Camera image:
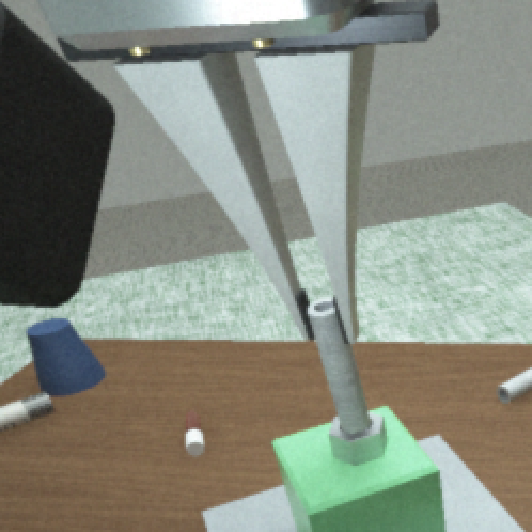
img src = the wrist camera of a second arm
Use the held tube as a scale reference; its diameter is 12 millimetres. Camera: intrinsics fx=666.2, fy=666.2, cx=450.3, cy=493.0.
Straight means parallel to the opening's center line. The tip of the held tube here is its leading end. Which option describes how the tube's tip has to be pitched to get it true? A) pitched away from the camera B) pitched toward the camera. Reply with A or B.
B

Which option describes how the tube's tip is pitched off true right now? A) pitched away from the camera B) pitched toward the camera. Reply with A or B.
A

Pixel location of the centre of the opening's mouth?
(356, 424)

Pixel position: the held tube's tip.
(355, 423)

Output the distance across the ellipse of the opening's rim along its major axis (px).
33

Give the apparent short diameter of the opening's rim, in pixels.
17

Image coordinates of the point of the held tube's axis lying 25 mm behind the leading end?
(341, 371)

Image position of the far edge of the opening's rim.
(354, 415)

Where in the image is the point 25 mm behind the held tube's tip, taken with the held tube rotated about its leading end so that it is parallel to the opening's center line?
(345, 367)

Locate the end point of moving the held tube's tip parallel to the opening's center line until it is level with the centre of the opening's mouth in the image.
(357, 429)
